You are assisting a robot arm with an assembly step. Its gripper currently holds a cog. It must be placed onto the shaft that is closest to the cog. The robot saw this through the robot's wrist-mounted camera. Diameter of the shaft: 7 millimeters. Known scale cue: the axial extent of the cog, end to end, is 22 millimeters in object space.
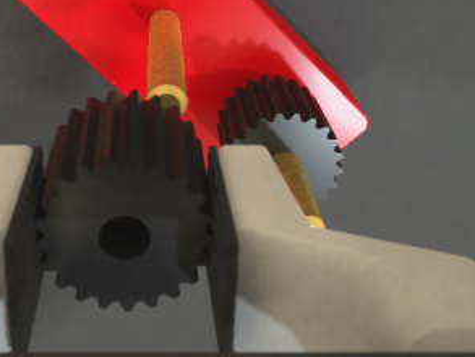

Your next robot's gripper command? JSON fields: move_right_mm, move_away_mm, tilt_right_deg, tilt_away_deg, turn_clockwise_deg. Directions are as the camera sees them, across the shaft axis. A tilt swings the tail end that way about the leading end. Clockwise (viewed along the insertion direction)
{"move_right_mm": 6.4, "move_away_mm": -8.1, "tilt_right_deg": -1, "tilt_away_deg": -1, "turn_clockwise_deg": 0}
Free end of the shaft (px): (166,106)
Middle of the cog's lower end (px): (127,158)
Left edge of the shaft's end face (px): (153,105)
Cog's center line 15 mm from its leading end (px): (125,208)
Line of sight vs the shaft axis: 24°
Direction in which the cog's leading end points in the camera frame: [0.00, -0.38, 0.93]
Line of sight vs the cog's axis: 29°
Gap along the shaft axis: 4.1 mm
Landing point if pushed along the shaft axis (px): (128,147)
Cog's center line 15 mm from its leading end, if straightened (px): (122,207)
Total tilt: 2°
